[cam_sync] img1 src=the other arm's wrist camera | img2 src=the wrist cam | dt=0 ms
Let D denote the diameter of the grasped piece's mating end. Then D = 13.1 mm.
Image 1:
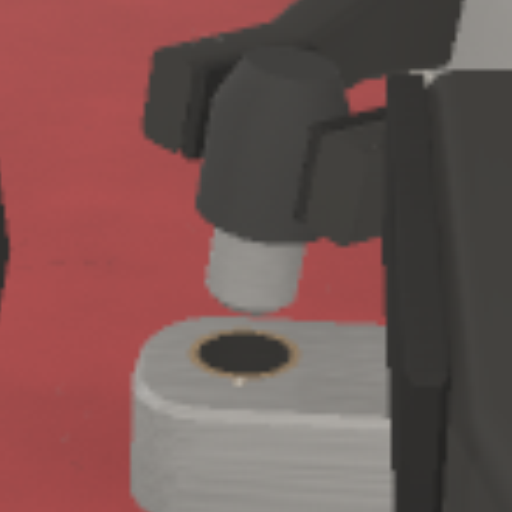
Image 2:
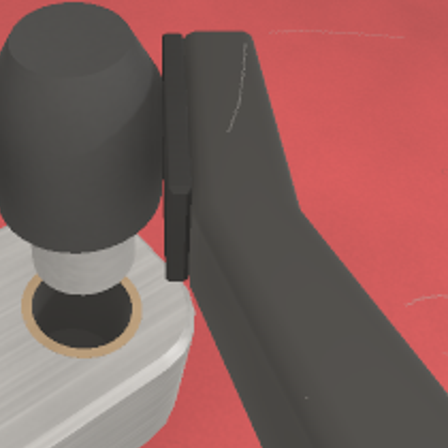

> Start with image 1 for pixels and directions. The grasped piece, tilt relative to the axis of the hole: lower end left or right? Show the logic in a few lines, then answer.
Lower end at (248,299)
30 mm back along its center line: (283,108)
If it were straight, that would be at (255,101)
The difference has a component of 28.6 px right
At about 7.24 px/mm, that's 28.6 / 7.24 = 4.0 mm
Its back end leans asin(4.0 / 30) = 8° that way, so its lower end points left
=> left

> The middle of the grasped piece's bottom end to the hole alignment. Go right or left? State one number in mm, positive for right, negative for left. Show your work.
Lower end at (248,299), hole at (244,353)
Gap along the axis ≈ 8.7 mm
Pushed straight in, it lands at (246,354)
Its miss has a component of 2.2 px right
Scale that way ≈ 6.89 px/mm
Offset = 2.2 / 6.89 = 0.3 mm
=> -0.3

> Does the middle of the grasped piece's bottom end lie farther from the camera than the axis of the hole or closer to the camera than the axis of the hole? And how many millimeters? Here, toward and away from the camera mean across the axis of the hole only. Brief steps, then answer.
Image 1: lower end at (248,299), hole at (244,353)
Image 2: lower end at (84,262), hole at (82,305)
Let g be the gap along the axis, d the offset away from image 1's camera, and s the offset to the right in image 1
s ≈ 0.3 mm
In image 1 it looks 7.7 mm out along the axis: 0.9 g + 0.44 d = 7.7
In image 2 it looks 5.4 mm out along the axis: 0.62 g - 0.53 d - 0.58 s = 5.4
Solving: g = 8.7 mm, d = -0.3 mm
=> 0.3 mm closer

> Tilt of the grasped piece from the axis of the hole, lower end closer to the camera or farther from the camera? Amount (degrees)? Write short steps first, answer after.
If it were straight, the grasped piece would be seen about 66° from end-on
It's seen about 62° from end-on
Its back end leans 66 - 62 = 4° closer to the camera, so its lower end points farther from the camera
=> 4 degrees farther

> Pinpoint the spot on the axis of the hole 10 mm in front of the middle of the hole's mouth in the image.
(246,290)

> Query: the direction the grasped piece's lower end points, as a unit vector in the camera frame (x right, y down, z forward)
[-0.19, 0.92, 0.35]

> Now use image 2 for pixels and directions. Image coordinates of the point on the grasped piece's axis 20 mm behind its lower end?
(77,152)

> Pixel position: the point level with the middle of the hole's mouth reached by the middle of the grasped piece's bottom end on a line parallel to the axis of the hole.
(78,305)

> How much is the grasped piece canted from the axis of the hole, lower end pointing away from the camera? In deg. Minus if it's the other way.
3

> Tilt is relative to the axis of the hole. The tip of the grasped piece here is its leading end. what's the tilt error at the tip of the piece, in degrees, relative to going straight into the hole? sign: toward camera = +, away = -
-3°
